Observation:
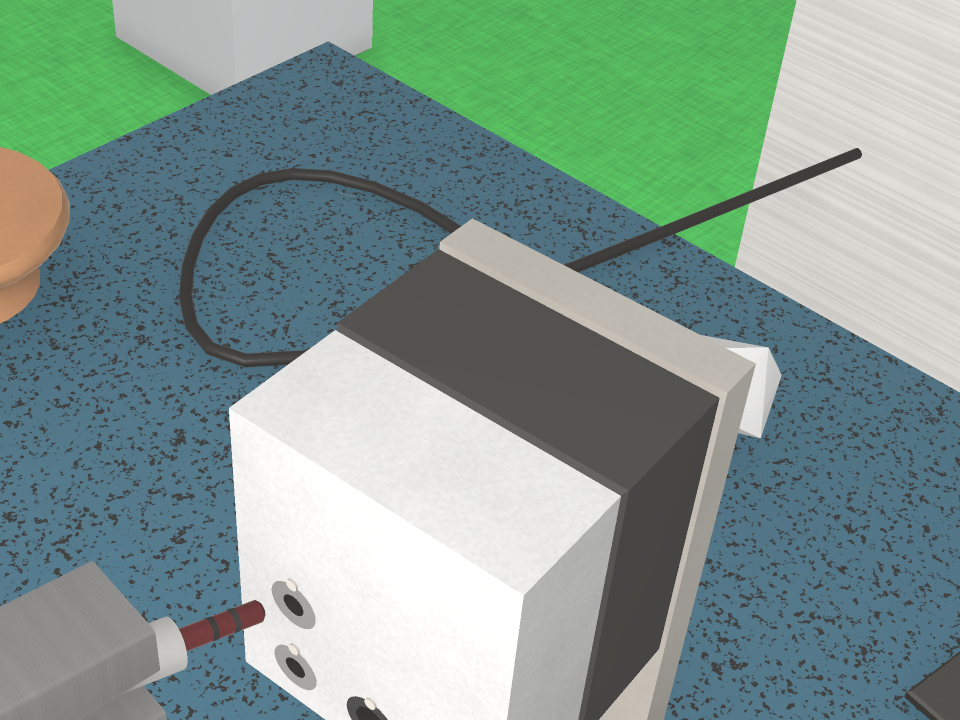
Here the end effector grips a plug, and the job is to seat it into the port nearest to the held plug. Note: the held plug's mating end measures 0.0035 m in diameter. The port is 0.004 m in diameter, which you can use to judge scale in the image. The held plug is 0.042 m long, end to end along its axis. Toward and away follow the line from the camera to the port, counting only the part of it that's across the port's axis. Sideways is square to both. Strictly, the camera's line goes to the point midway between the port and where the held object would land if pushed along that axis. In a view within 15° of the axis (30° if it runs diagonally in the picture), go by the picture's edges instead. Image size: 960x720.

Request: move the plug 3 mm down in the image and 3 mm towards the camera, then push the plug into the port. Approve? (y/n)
No. Swing the plug's rear end 19° down in the image, pivoting on its leading end. Then make that move, and push it straight in.
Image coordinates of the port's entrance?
(293, 605)
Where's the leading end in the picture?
(261, 609)
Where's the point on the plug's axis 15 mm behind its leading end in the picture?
(168, 645)
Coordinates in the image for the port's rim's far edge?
(288, 609)
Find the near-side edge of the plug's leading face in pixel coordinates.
(263, 607)
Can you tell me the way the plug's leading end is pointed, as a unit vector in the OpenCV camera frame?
[0.80, -0.24, 0.55]
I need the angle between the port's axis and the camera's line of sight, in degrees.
63°
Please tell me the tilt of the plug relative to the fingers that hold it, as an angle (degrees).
10°
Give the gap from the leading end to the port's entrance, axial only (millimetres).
3 mm
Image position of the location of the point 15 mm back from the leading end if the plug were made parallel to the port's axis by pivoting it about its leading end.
(186, 674)
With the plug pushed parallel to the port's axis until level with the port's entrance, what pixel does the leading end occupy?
(274, 598)
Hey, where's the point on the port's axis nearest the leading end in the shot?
(280, 617)
